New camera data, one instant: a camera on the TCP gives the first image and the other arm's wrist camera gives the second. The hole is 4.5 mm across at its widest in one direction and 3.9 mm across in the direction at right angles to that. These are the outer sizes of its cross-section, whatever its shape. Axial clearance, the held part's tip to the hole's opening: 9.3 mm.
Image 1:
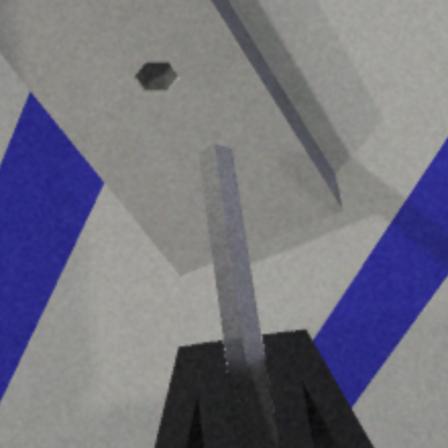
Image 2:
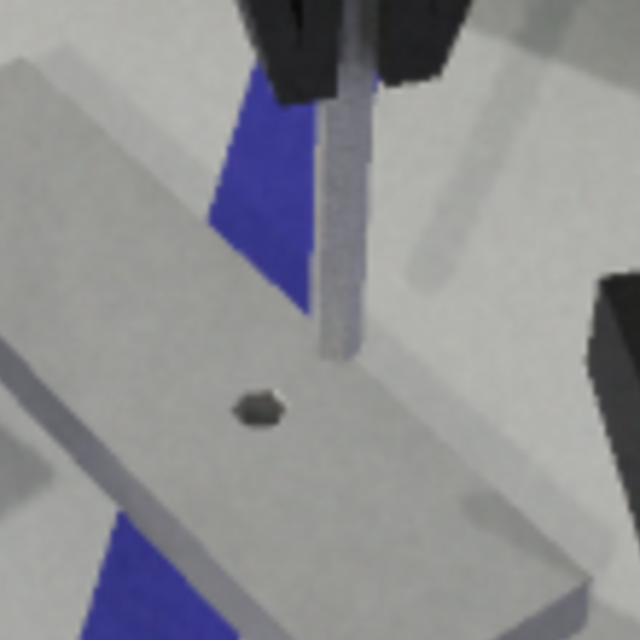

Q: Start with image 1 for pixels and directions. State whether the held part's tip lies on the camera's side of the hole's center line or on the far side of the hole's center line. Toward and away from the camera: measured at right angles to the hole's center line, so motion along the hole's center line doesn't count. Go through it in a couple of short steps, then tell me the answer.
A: Image 1: leading end at [215, 156], hole at [157, 77]
Image 2: leading end at [335, 347], hole at [259, 407]
Let g be the gap along the axis, d the offset away from image 1's camera, and s the offset to the right in image 1
s ≈ 5.1 mm
In image 1 it looks 8.7 mm out along the axis: 0.65 g + 0.76 d - 0.02 s = 8.7
In image 2 it looks 4.8 mm out along the axis: 0.68 g - 0.7 d + 0.2 s = 4.8
Solving: g = 9.3 mm, d = 3.6 mm
Answer: Far side

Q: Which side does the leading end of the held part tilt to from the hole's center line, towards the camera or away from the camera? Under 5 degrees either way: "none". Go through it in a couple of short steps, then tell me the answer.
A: If it were straight, the held part would be seen about 44° from end-on
It's seen about 44° from end-on
Its rear end leans 44 - 44 = 0°
Answer: none

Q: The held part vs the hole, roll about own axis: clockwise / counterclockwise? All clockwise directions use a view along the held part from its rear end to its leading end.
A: Clockwise

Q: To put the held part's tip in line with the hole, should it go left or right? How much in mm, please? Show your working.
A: Leading end at [215, 156], hole at [157, 77]
Gap along the axis ≈ 9.3 mm
Pushed straight in, it lands at [207, 97]
Its miss has a component of 47.5 px right
Scale that way ≈ 9.26 px/mm
Offset = 47.5 / 9.26 = 5.1 mm
Answer: Left, 5.1 mm
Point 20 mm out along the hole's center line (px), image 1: [172, 209]
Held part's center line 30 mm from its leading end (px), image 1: [247, 377]
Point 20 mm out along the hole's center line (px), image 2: [261, 228]
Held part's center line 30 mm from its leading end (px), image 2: [347, 49]
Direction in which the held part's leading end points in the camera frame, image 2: [0.00, 0.70, 0.72]
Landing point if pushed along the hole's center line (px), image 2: [332, 427]
